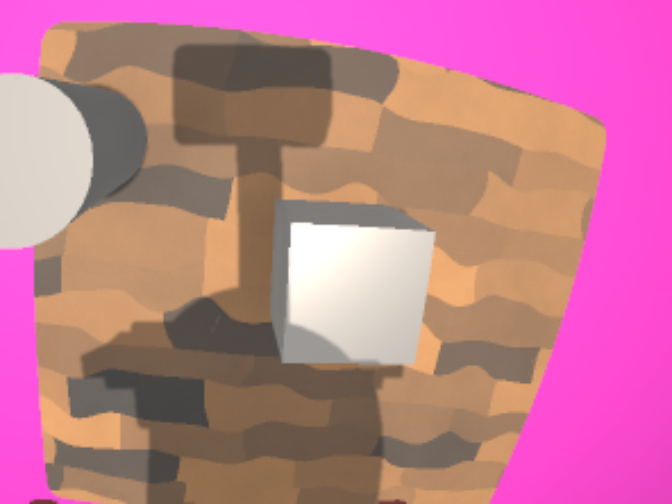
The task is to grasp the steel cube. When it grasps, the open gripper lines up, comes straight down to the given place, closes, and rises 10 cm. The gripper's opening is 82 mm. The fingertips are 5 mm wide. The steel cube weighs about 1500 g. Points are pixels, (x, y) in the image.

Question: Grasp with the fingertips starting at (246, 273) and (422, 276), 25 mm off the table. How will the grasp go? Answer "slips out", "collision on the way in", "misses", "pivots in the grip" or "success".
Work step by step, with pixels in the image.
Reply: Way in: clear.
The fingers overlap it by 32 mm from their tips.
Width at the pads: 57 mm
Once gripped, the pads press on it head-on.
Weight: about 1500 g
Center of mass: (342, 276), 1 mm horizontally from the middle of where it's gripped
The pads can hold that.
Answer: success
